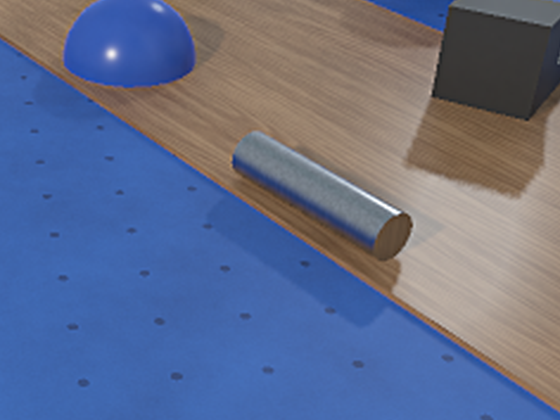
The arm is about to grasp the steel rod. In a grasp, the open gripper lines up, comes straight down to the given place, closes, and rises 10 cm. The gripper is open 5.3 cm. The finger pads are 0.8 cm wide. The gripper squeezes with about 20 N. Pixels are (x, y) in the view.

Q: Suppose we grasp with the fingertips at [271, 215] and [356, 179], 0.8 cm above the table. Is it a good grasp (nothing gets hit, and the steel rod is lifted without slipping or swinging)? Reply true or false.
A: true
